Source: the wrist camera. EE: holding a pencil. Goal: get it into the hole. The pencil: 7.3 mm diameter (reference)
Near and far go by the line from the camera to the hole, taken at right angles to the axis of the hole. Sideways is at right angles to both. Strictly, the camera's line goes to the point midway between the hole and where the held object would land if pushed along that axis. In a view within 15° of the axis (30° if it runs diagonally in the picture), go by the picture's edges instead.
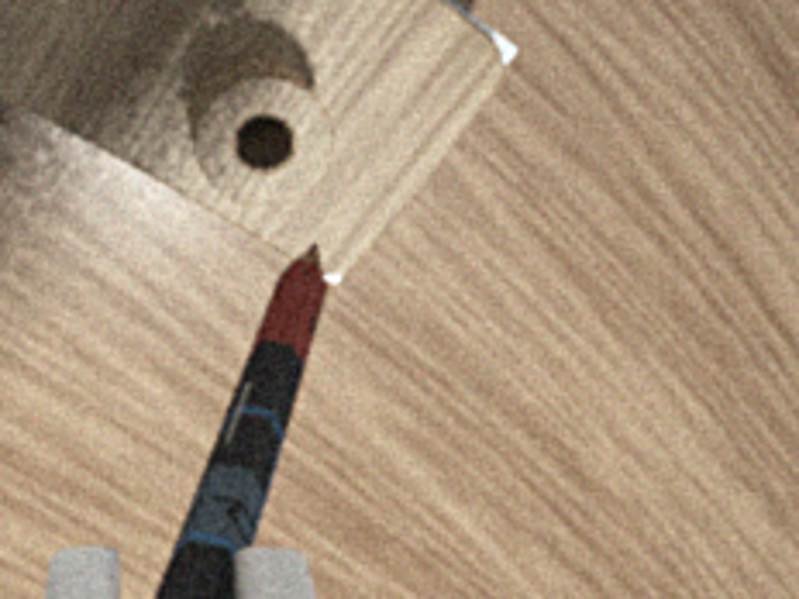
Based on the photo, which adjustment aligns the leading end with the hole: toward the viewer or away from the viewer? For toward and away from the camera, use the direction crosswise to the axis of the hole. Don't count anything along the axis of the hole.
Toward

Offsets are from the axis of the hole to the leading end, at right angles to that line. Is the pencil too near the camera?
No

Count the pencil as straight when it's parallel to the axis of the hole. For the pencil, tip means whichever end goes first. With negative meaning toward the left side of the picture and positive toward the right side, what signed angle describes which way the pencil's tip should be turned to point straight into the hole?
-15°

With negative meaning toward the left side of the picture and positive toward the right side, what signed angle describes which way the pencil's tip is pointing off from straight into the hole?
+15°

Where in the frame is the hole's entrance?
[264, 143]

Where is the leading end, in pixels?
[315, 245]

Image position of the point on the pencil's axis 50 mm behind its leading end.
[263, 401]

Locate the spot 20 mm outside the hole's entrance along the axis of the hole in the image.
[279, 176]

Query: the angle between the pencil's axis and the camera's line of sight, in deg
23°

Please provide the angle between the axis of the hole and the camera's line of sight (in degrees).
18°

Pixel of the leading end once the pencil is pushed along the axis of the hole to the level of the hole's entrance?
[272, 149]

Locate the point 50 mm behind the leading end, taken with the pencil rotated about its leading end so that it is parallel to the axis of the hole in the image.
[382, 407]
